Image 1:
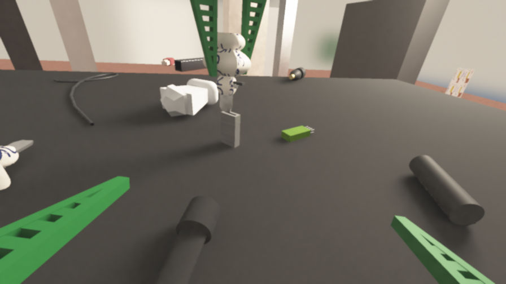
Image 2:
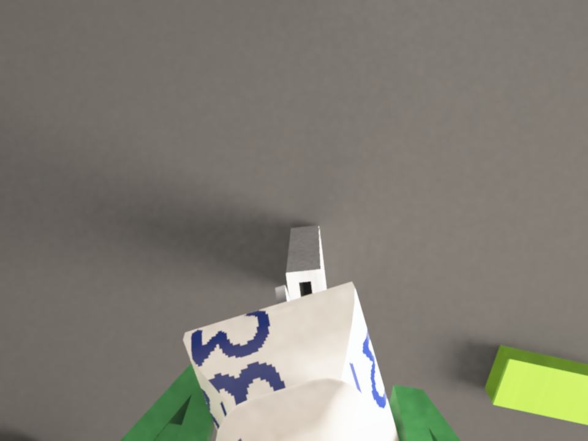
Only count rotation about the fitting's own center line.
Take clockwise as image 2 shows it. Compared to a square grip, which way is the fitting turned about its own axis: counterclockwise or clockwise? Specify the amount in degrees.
Counterclockwise, 25 deg
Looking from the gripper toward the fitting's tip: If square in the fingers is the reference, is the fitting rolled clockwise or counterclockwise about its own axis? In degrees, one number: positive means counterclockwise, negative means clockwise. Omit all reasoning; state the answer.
25
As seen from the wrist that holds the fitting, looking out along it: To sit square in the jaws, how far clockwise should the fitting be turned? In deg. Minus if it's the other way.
25
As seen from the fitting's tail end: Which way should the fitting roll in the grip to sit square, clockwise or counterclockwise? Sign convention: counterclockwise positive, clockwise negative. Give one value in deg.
-25
